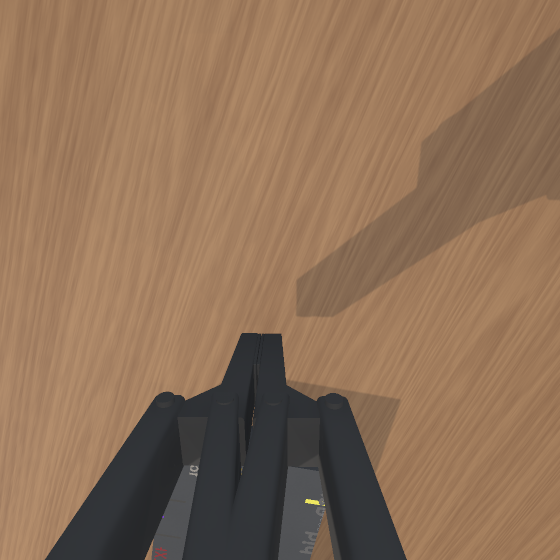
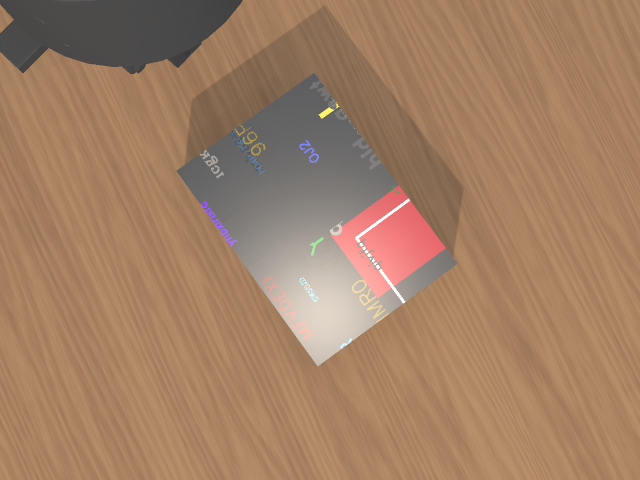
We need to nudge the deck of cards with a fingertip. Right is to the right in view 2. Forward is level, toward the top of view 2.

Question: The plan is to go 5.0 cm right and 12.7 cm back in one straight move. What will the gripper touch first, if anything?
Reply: The deck of cards
